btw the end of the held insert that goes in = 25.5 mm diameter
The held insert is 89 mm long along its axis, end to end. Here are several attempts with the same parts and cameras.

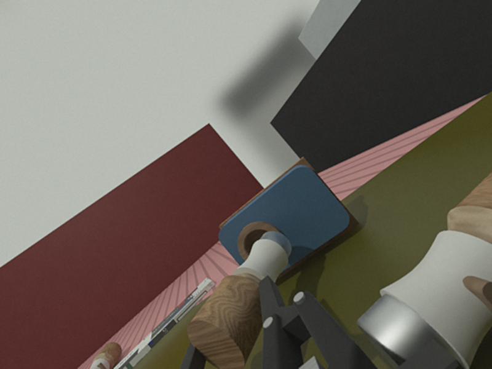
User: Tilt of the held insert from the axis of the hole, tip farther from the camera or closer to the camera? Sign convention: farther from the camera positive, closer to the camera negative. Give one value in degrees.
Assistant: -16
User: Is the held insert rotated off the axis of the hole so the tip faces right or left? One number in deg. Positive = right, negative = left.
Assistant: 12
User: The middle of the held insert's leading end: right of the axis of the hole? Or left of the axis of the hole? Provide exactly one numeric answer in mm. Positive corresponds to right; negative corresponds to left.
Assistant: 12
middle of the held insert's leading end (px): (276, 244)
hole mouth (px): (260, 245)
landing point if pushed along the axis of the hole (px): (277, 238)
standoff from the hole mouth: 13 mm

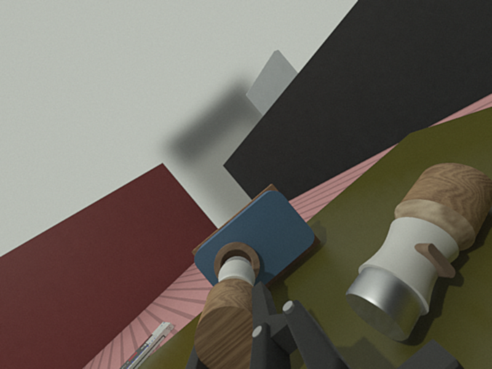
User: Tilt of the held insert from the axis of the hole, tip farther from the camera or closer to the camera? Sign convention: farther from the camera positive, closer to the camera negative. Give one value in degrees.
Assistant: -2
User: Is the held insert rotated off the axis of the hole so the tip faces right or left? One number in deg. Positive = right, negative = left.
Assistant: 2
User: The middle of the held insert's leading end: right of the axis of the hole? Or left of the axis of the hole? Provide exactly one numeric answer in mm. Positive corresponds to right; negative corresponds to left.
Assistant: 1
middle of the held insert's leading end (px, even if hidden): (237, 270)
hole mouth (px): (236, 265)
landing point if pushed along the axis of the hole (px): (237, 265)
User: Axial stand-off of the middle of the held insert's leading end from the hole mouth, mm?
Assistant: Unclear from this far: roughly 4 to 27 mm. A closer look would settle it.

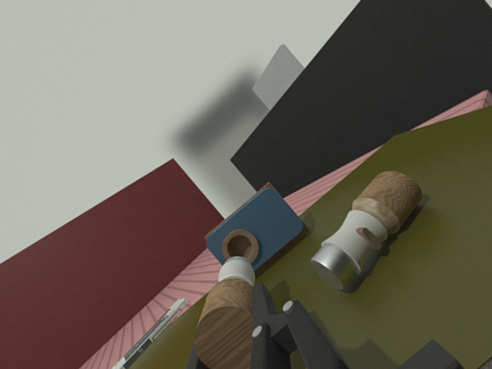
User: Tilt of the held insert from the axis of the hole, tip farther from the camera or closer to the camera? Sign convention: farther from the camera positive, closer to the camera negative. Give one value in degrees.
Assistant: 0
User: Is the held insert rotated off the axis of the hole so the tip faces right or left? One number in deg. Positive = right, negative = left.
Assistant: 0
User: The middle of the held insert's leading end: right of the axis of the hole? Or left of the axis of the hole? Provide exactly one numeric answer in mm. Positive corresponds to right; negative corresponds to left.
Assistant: 0
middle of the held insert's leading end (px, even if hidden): (237, 270)
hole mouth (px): (240, 248)
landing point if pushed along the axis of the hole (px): (240, 248)
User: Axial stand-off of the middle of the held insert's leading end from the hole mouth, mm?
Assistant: Unclear from this far: roughly 56 to 85 mm. A closer look would settle it.

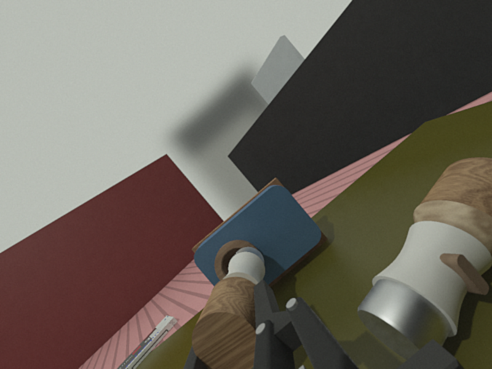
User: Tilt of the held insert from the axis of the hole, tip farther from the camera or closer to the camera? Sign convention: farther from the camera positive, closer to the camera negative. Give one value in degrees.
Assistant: -7
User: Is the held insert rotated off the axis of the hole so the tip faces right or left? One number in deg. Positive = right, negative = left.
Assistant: 8
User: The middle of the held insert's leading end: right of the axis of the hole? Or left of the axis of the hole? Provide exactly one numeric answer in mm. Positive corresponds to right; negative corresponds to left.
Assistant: 9
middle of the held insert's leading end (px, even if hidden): (249, 260)
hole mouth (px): (238, 264)
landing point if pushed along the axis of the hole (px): (249, 259)
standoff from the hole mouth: 4 mm

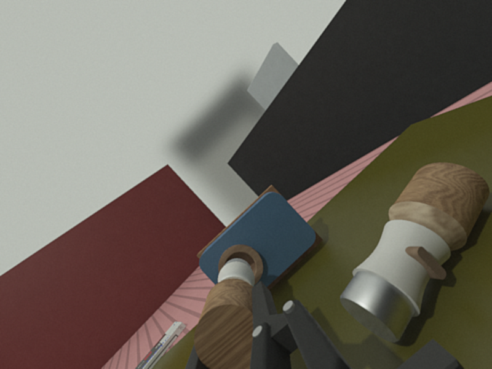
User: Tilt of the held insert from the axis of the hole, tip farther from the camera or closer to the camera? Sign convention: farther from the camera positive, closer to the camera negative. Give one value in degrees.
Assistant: 1
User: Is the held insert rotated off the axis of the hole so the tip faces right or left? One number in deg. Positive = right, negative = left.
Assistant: 0
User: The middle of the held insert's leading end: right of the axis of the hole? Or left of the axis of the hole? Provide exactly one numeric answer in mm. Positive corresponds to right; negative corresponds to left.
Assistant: -2
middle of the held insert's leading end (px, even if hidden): (237, 273)
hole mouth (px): (240, 267)
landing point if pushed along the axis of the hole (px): (238, 265)
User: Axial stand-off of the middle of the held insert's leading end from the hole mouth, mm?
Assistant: Unclear from this far: roughly 9 to 33 mm. A closer look would settle it.

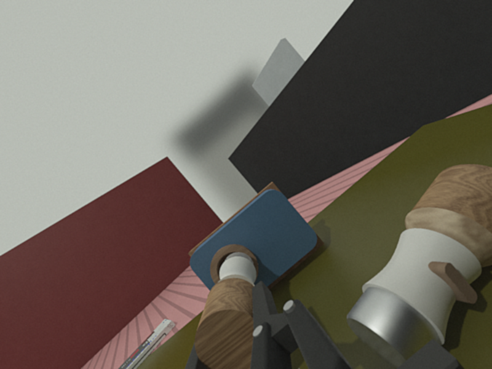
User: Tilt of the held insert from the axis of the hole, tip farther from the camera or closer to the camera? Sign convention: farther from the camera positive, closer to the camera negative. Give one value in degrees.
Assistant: -3
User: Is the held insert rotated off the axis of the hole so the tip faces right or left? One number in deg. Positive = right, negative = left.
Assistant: 0
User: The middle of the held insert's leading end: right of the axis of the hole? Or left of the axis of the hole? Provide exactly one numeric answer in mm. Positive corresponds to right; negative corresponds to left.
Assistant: 3
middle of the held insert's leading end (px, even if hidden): (238, 266)
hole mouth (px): (234, 269)
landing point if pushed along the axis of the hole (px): (238, 265)
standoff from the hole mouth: 3 mm

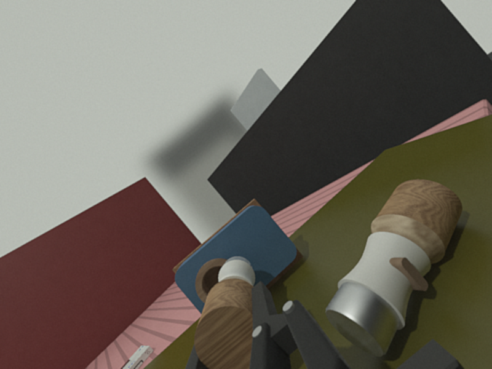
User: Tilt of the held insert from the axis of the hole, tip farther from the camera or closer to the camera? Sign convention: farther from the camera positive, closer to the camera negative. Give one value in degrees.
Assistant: -5
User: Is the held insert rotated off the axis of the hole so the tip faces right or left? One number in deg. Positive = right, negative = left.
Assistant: 6
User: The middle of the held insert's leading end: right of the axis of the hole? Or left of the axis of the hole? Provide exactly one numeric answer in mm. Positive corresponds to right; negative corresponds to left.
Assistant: 16
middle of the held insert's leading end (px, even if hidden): (237, 270)
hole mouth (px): (219, 283)
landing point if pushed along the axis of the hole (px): (236, 267)
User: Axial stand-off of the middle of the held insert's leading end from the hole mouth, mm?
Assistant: Unclear from this far: roughly 1 to 25 mm. A closer look would settle it.

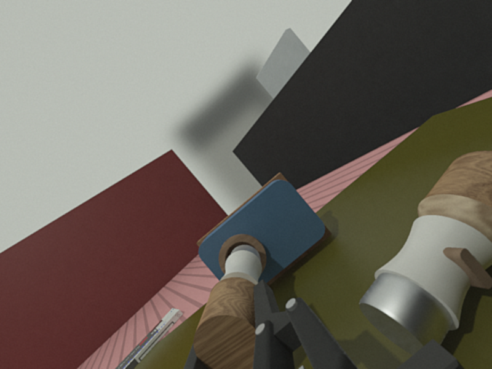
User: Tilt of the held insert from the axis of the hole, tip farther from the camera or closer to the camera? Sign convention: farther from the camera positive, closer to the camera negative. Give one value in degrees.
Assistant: -8
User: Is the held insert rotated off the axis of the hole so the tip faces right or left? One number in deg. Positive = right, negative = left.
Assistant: 3
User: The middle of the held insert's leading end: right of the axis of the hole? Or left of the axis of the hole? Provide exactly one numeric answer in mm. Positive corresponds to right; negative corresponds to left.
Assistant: 2
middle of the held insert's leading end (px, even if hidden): (245, 258)
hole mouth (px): (242, 258)
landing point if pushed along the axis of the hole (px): (245, 256)
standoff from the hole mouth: 6 mm
